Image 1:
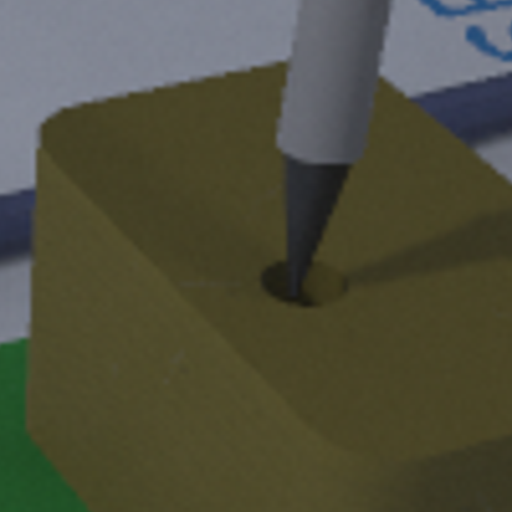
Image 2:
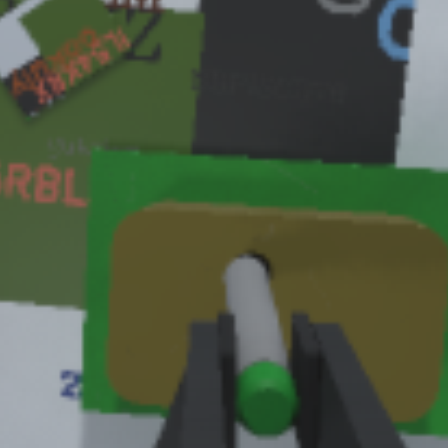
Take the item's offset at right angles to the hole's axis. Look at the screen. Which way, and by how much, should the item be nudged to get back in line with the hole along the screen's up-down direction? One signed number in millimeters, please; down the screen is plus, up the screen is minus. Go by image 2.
+2.5 mm
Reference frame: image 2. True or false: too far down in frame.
False
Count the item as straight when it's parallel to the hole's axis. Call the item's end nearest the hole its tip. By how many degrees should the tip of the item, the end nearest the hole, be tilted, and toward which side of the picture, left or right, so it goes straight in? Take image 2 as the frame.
4° to the right
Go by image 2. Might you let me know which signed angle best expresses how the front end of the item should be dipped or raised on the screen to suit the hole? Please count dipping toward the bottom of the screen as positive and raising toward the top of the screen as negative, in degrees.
+6°
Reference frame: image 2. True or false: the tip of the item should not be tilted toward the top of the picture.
True
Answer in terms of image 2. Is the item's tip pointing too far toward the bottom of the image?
No
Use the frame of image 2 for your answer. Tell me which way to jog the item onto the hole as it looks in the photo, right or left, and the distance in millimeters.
Right, 1.8 millimeters
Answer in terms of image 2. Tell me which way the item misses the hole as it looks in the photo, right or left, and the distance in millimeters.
Left, 1.8 millimeters
